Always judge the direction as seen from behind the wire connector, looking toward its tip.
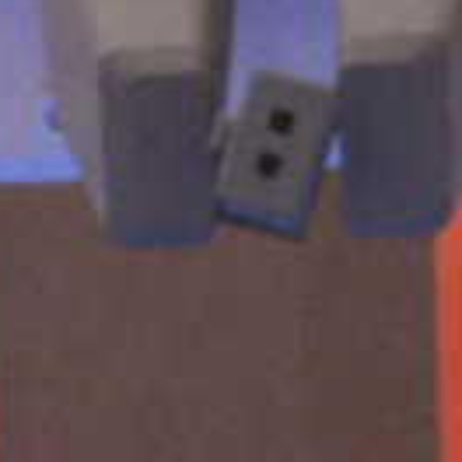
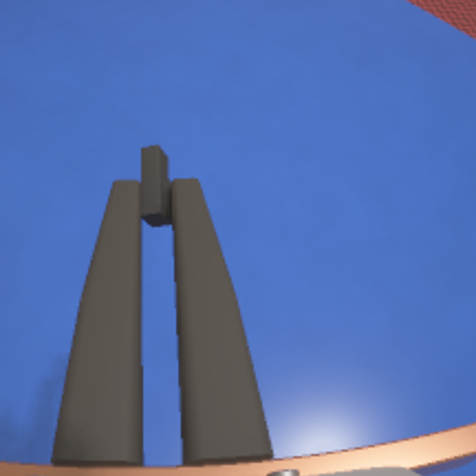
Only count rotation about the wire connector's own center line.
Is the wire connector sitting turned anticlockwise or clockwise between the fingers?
anticlockwise
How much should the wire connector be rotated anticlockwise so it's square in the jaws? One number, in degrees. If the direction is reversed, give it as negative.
-19
